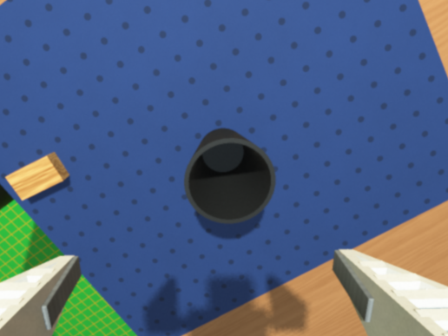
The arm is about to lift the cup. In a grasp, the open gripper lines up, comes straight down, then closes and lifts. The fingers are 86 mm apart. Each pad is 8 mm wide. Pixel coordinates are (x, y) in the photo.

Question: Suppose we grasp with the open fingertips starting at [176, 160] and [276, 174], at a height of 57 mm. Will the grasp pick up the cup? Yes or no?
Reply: Yes
